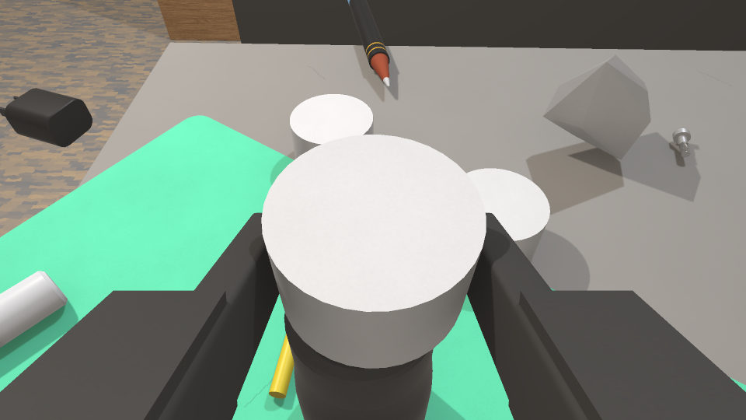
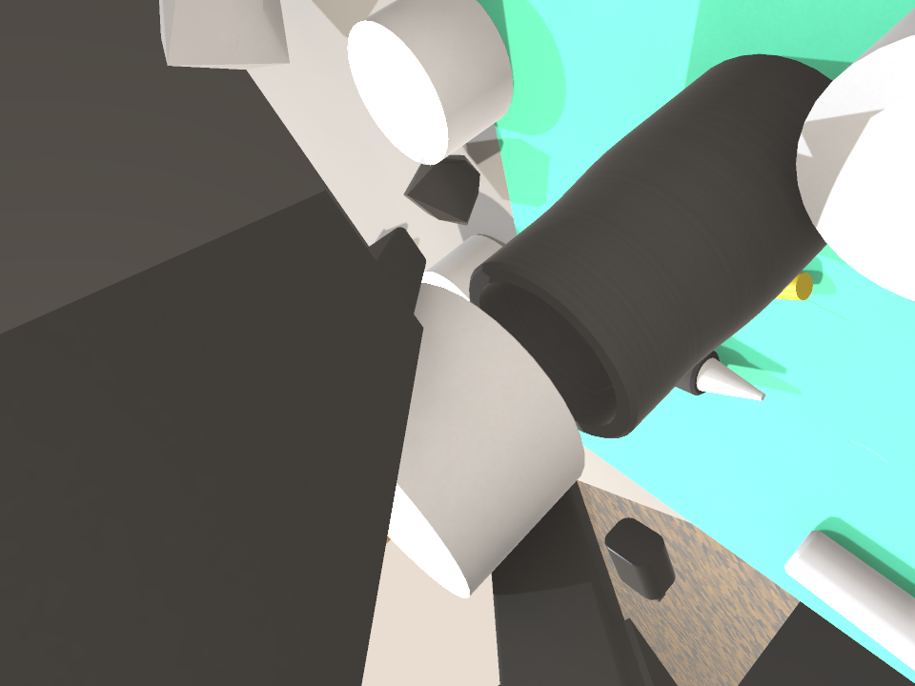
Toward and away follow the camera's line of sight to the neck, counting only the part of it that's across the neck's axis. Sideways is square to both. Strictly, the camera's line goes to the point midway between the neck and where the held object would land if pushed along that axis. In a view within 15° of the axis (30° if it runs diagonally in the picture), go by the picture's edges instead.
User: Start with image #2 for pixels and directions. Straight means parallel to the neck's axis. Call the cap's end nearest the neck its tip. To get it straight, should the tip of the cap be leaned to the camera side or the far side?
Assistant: Lean it 3.6° to the camera side.
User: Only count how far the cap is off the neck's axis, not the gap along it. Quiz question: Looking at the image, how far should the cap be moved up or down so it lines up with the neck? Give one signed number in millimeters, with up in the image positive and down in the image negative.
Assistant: -3.3 mm
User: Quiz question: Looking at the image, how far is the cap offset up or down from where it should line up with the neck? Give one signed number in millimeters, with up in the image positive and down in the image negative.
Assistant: +3.3 mm
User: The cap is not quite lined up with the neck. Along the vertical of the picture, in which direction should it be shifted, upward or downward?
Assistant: Downward
